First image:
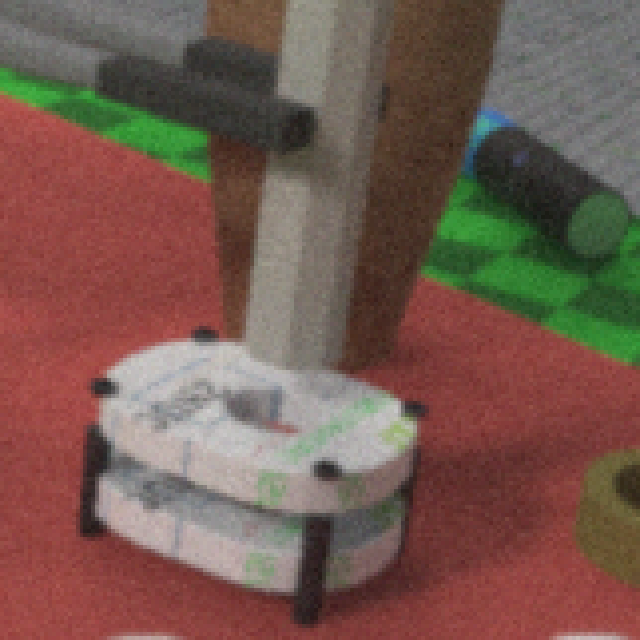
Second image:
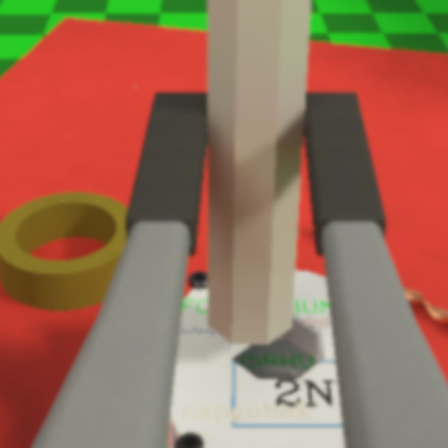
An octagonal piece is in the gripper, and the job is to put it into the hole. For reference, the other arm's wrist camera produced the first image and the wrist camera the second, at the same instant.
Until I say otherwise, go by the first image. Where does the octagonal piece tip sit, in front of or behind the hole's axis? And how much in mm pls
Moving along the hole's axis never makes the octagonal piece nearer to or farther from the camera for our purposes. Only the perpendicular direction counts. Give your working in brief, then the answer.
The first image: tip at [292, 351], hole at [277, 408]
The second image: tip at [249, 315], hole at [275, 344]
Let g be the gap along the axis, d the offset away from the first image's camera, and s the offset to the right in the first image
s ≈ 1.2 mm
In the first image it looks 10.4 mm out along the axis: 0.91 g + 0.42 d = 10.4
In the second image it looks -5.4 mm across the axis (right is positive): -0.85 d - 0.53 s = -5.4
Solving: g = 8.8 mm, d = 5.6 mm
So: 5.6 mm behind
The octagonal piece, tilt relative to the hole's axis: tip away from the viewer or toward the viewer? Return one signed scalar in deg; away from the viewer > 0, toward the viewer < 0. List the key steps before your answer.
If it were straight, the octagonal piece would be seen about 67° from end-on
It's seen about 66° from end-on
Its rear end leans 67 - 66 = 1° toward the viewer, so its tip points away from the viewer
So: 1
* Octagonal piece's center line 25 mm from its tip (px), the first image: [310, 221]
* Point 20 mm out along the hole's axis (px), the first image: [291, 305]
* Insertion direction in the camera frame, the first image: [-0.15, 0.91, 0.39]
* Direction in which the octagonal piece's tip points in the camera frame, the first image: [-0.15, 0.91, 0.39]
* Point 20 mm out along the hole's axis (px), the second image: [279, 265]
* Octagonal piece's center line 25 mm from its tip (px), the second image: [253, 208]
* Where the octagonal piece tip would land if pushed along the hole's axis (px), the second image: [249, 349]
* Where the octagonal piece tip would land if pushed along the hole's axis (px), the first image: [285, 396]
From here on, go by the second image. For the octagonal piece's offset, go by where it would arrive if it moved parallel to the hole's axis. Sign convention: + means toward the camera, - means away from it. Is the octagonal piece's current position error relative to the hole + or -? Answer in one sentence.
The error is +.
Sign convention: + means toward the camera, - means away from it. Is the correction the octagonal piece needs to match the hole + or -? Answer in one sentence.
The correction is -.
